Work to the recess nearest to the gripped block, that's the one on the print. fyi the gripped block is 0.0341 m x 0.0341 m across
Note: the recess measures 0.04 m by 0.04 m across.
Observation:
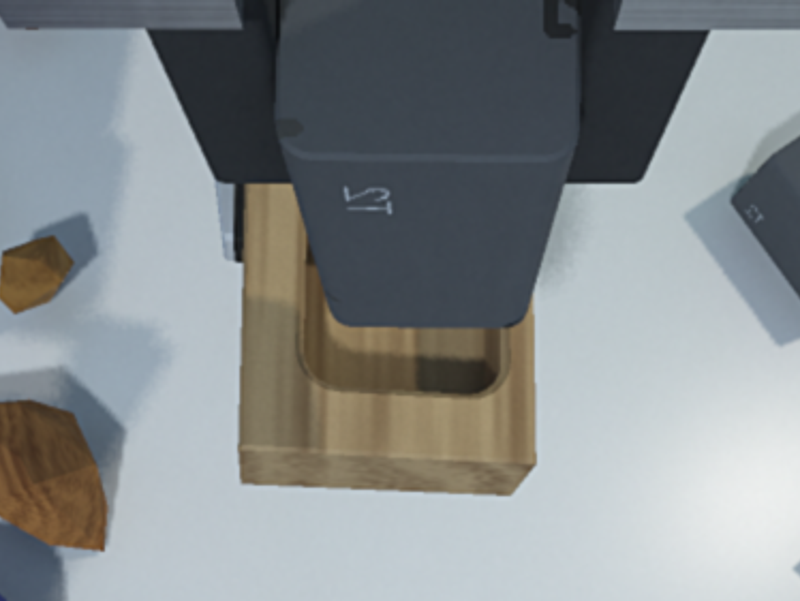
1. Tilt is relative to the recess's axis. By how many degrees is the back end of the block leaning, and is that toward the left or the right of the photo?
6°, toward the left.

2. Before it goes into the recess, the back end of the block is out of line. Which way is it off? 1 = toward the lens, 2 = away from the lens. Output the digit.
1

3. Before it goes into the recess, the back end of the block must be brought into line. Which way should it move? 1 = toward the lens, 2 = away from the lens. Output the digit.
2

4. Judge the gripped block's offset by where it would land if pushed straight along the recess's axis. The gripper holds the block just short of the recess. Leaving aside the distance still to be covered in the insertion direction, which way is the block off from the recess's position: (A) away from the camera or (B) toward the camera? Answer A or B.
B
